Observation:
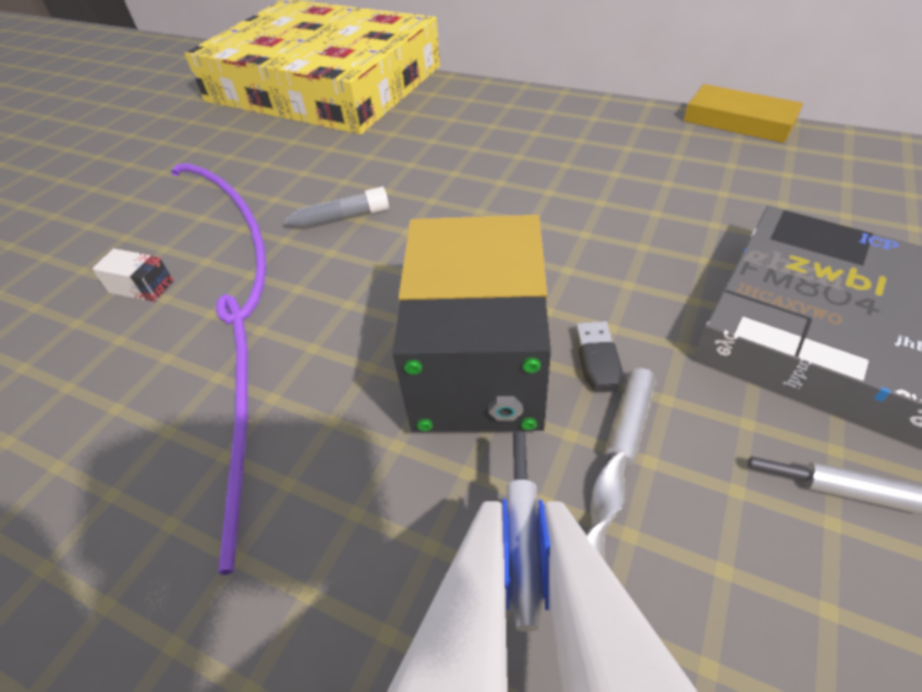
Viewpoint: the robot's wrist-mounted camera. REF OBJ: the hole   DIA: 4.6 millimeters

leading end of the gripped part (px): (518, 433)
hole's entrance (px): (505, 412)
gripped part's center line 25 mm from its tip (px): (522, 510)
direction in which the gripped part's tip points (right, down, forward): [0.03, -0.75, 0.66]
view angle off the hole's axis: 55°
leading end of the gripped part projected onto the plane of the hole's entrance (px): (517, 407)
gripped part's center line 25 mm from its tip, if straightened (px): (522, 510)
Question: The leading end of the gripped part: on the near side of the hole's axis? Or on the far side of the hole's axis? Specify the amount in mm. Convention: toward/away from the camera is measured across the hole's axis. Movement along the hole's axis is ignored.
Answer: 2.1 mm to the near side
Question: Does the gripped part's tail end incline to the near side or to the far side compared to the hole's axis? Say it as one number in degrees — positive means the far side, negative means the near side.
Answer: 0
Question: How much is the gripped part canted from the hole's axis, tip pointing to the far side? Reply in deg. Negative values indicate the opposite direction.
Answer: 0
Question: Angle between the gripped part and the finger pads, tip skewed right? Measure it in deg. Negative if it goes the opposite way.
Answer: 0
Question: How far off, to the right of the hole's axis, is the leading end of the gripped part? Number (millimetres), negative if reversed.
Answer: 3.9
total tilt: 0°
